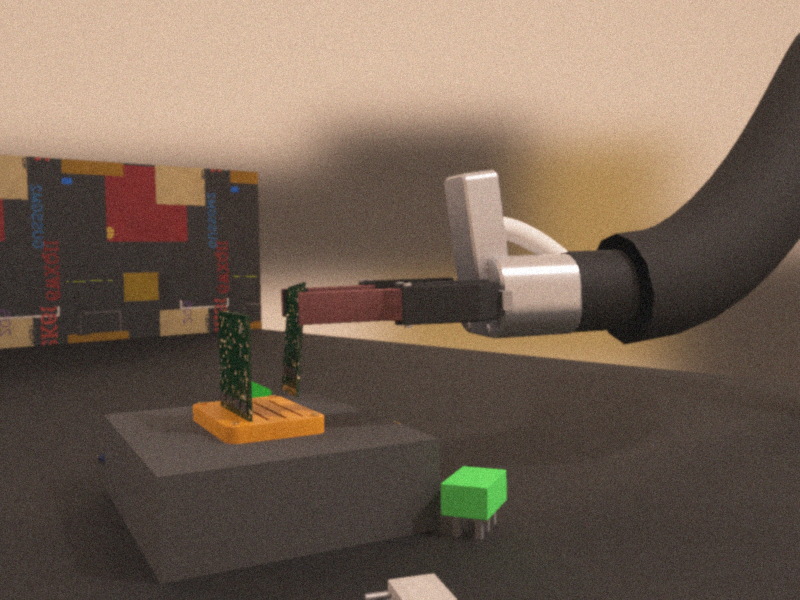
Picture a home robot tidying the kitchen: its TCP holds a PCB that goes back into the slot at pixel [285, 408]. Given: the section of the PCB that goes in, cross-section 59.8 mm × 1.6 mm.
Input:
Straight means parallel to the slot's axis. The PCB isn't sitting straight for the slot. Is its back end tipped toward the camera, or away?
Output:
Away
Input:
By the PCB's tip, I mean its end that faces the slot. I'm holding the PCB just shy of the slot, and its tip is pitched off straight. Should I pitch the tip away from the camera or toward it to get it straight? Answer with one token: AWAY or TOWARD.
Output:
AWAY
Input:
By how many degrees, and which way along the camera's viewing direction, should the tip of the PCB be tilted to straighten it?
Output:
5° away from the camera
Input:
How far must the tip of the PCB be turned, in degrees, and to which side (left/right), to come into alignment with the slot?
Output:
5 degrees, right
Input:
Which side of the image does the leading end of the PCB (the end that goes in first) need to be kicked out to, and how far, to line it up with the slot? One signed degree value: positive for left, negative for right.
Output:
-5°
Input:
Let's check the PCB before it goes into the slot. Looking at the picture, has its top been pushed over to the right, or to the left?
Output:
Right
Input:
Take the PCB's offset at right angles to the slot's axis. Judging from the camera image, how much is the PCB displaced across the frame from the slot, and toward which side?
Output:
3 mm toward the right
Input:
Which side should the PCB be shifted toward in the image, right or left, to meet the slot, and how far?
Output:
Left, 3 mm
